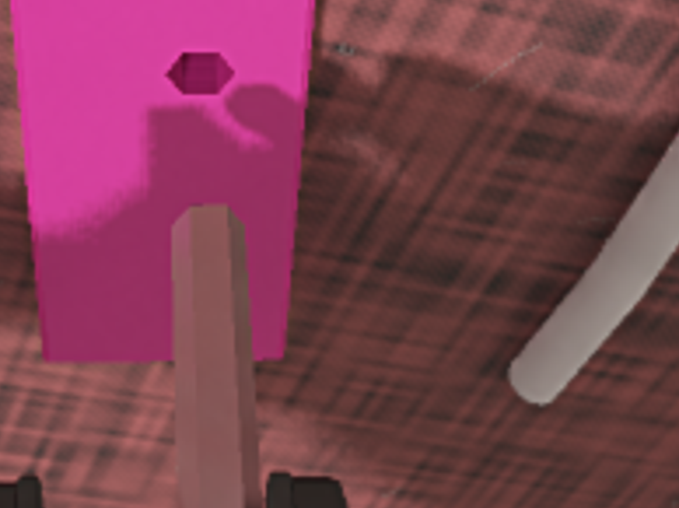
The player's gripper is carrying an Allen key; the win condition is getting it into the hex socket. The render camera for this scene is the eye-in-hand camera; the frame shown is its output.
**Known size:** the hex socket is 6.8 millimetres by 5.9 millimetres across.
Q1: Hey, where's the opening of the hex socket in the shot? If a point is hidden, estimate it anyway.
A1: [200, 73]

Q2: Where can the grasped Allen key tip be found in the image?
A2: [207, 222]

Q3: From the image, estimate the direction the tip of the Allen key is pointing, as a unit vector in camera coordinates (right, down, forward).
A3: [-0.03, -0.68, 0.74]

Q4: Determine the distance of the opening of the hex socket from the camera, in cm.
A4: 15.1 cm

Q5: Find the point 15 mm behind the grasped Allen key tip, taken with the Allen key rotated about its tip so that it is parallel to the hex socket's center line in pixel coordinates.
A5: [214, 370]

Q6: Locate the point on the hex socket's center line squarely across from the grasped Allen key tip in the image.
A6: [206, 223]

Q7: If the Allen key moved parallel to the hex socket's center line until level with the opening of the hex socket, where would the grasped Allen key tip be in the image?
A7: [201, 73]

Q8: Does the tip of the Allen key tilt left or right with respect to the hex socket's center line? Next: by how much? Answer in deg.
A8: 0°

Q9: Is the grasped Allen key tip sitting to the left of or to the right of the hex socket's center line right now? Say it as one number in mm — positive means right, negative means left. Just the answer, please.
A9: 0.1

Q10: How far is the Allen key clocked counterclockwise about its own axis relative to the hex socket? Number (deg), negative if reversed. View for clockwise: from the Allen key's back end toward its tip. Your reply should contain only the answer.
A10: 0

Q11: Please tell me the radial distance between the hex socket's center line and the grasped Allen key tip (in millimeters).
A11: 0.1
